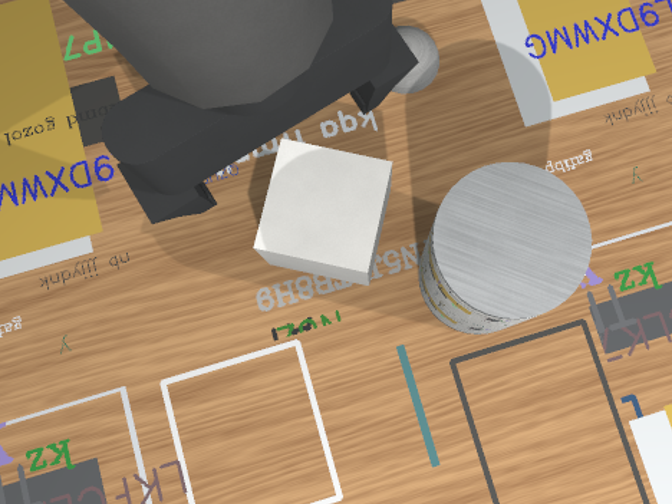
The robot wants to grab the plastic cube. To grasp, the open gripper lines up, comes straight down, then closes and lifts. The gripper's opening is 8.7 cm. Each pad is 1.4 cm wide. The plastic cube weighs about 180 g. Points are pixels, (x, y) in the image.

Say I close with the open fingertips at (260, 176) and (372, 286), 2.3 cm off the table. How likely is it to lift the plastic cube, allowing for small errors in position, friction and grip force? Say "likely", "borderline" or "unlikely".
likely
